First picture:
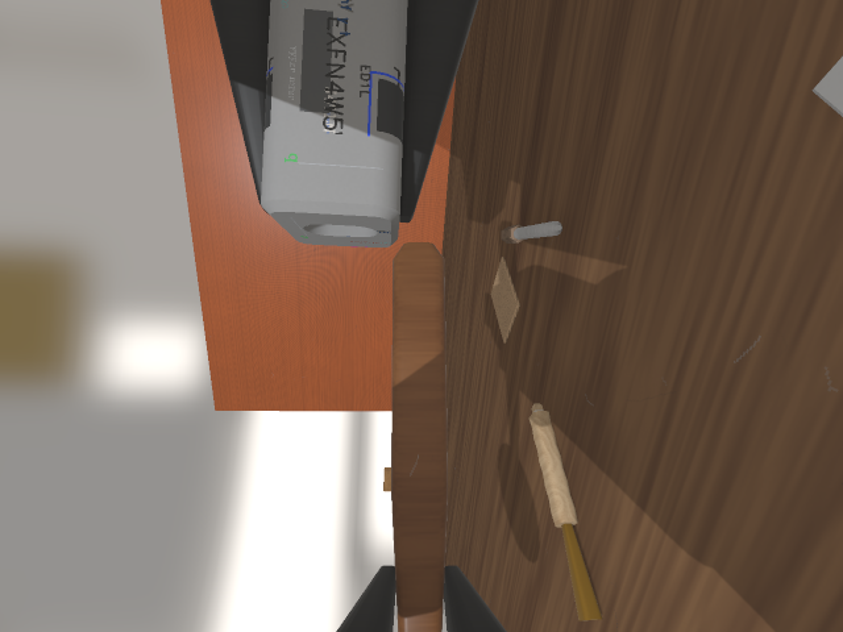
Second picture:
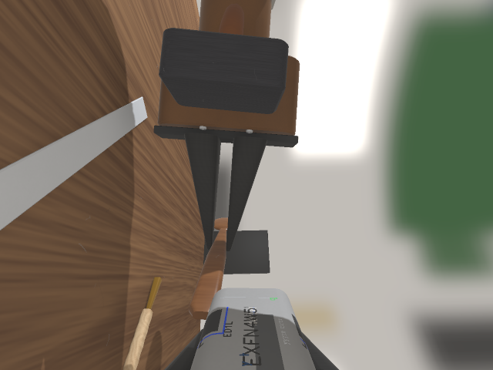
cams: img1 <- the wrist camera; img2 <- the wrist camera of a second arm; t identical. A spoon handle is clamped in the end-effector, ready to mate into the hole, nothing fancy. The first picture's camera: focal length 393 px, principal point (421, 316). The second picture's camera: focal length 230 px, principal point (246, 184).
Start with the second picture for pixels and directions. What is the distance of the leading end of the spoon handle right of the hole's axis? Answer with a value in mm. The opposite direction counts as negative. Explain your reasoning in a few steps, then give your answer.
Leading end at (201, 315), hole at (248, 327)
Gap along the axis ≈ 3.3 mm
Pushed straight in, it lands at (200, 319)
Its miss has a component of 49.0 px left
Scale that way ≈ 2.4 px/mm
Offset = 49.0 / 2.4 = 20.4 mm
Answer: -20.4

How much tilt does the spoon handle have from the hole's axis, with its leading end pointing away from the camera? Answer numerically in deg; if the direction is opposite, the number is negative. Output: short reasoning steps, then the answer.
Leading end at (201, 315)
50 mm back along its center line: (214, 263)
If it were straight, that would be at (216, 273)
The difference has a component of 9.9 px towards the camera
At about 1.56 px/mm, that's 9.9 / 1.56 = 6.3 mm
Its back end leans asin(6.3 / 50) = 7° that way, so its leading end points away from the camera
Answer: 7

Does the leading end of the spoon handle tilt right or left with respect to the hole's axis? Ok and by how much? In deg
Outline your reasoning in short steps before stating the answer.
Leading end at (201, 315)
50 mm back along its center line: (214, 263)
If it were straight, that would be at (216, 273)
The difference has a component of 3.7 px left
At about 1.54 px/mm, that's 3.7 / 1.54 = 2.4 mm
Its back end leans asin(2.4 / 50) = 3° that way, so its leading end points right
Answer: Right, 3°
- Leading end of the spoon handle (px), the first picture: (418, 244)
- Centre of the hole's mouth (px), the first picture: (341, 231)
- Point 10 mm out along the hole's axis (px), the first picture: (339, 269)
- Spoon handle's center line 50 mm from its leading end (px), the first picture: (419, 447)
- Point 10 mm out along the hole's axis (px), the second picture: (248, 314)
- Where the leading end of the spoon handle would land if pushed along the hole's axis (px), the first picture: (419, 232)
